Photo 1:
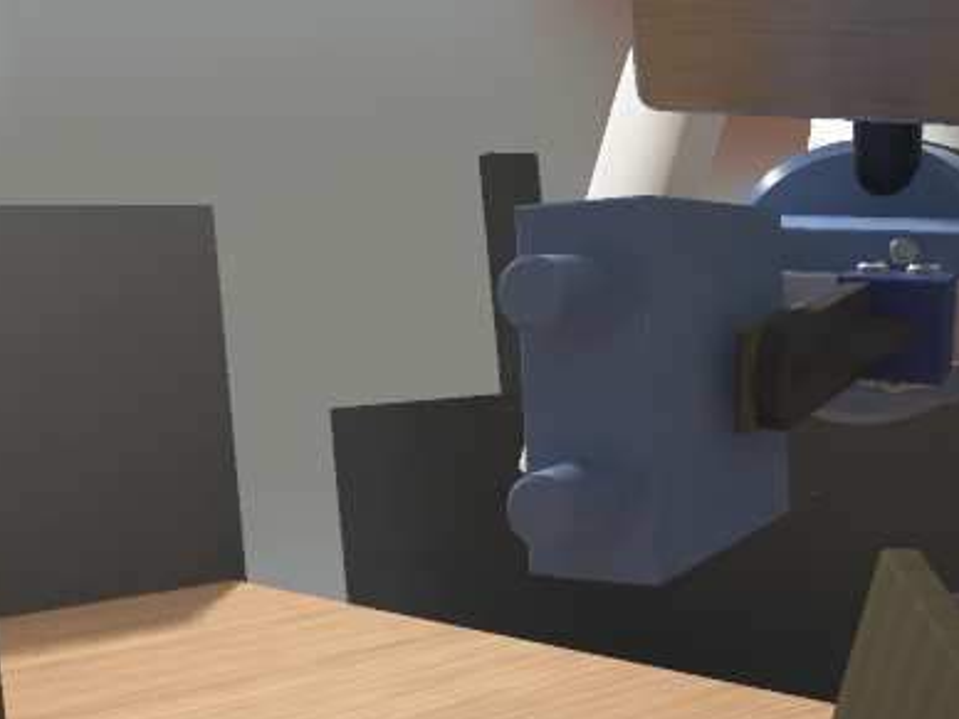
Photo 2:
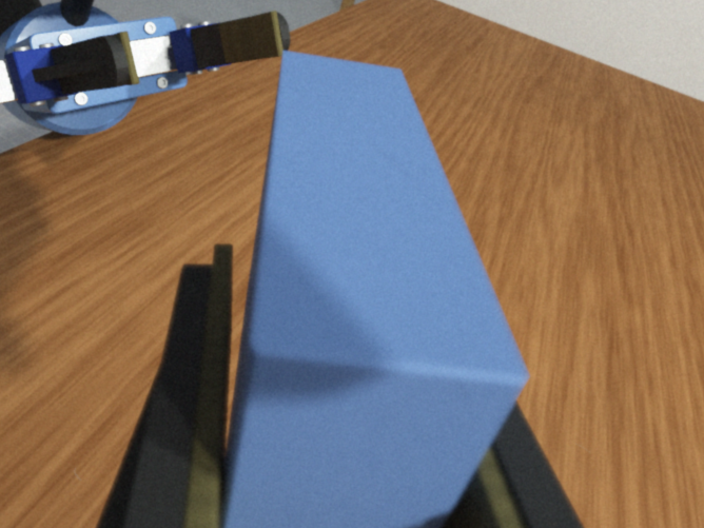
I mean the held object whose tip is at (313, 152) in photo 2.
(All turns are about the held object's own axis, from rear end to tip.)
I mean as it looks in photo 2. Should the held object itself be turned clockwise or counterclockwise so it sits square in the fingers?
Counterclockwise

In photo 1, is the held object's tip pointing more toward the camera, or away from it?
Toward
